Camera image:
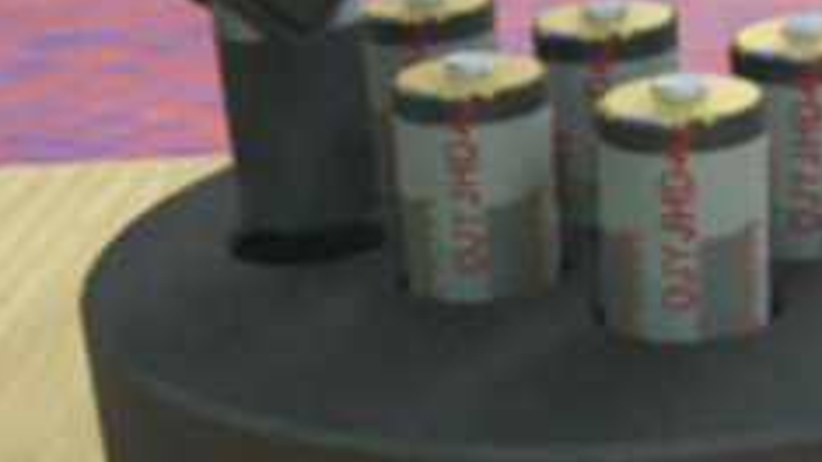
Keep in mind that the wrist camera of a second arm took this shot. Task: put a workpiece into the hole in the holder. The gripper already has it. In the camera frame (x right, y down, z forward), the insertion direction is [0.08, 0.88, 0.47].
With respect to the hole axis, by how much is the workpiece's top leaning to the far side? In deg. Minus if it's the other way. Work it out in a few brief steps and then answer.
Tip at [311, 212]
10 mm back along its center line: [298, 112]
If it were straight, that would be at [300, 113]
The difference has a component of 0.9 px to the far side
At about 2.69 px/mm, that's 0.9 / 2.69 = 0.3 mm
Its top leans asin(0.3 / 10) = 2° that way, so its tip points to the near side
Final answer: 2
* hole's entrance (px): [307, 236]
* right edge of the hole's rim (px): [386, 227]
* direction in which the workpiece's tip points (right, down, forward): [0.10, 0.89, 0.44]
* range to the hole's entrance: 20.2 cm
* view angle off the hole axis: 72°
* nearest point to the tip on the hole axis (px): [304, 213]
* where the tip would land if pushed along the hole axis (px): [314, 235]
